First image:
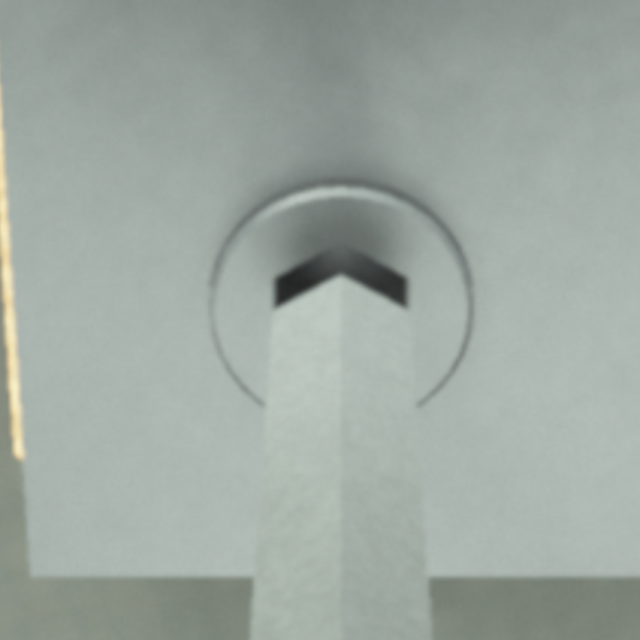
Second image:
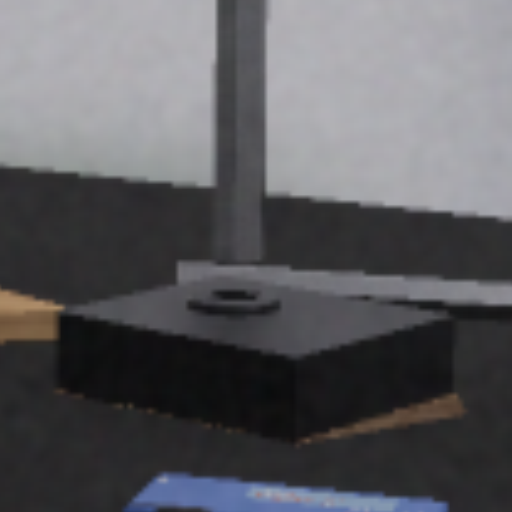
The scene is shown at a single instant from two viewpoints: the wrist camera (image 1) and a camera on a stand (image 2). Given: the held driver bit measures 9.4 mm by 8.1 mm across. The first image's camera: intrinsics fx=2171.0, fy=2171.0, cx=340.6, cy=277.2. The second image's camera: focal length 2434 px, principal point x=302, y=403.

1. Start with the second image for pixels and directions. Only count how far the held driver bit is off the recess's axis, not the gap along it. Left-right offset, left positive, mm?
-1 mm
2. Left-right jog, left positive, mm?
1 mm
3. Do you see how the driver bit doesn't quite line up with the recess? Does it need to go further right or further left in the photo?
It needs to go further left.
